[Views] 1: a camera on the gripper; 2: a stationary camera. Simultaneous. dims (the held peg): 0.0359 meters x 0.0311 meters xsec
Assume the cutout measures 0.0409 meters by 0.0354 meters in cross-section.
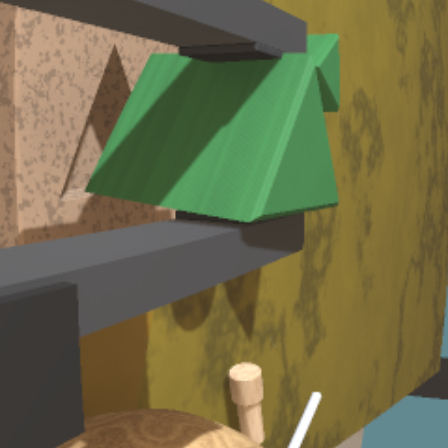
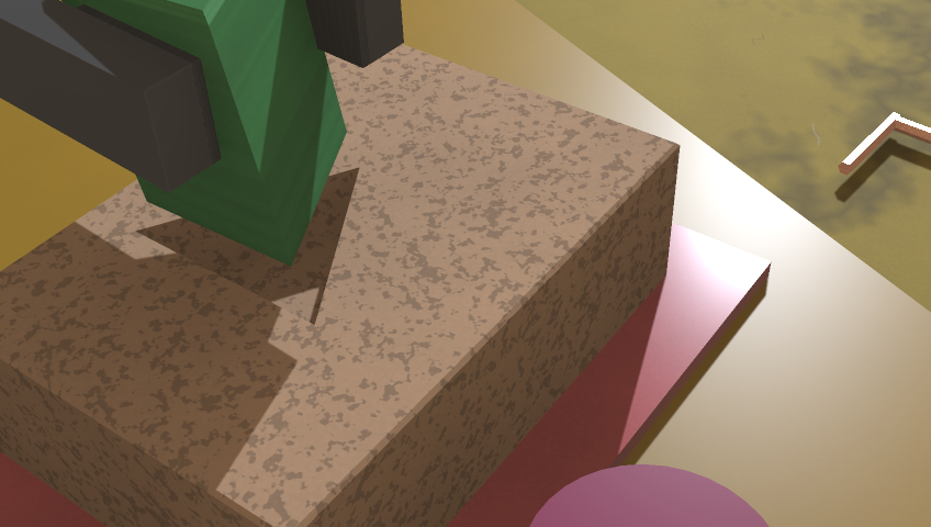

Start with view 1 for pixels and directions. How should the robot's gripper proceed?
Swing the held peg's back end 4 degrees up in the image and 7 degrees farther from the camera, pivoting on its leading end. Turn it 3 degrees counterclockwise, as seen from its back end. Then guide it straight in.
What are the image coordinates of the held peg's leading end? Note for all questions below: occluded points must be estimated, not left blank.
x=140, y=142
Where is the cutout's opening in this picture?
x=115, y=142
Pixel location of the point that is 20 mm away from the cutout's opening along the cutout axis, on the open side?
x=187, y=143
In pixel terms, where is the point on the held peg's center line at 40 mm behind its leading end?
x=292, y=159
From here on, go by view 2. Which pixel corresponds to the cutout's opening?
x=270, y=237
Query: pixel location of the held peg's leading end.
x=263, y=202
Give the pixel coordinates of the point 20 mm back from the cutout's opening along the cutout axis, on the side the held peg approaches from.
x=252, y=140
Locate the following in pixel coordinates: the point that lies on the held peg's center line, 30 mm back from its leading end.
x=208, y=43
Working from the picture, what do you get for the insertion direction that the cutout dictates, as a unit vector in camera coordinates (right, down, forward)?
[0.03, 0.75, 0.66]
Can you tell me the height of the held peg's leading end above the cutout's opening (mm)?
7.4 mm
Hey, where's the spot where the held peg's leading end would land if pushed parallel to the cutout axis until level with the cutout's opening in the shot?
x=269, y=237
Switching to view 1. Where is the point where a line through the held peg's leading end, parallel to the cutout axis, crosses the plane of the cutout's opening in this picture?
x=115, y=142
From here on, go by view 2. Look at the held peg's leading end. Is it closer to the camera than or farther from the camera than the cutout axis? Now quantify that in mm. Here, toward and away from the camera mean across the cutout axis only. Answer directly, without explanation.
0.0 mm
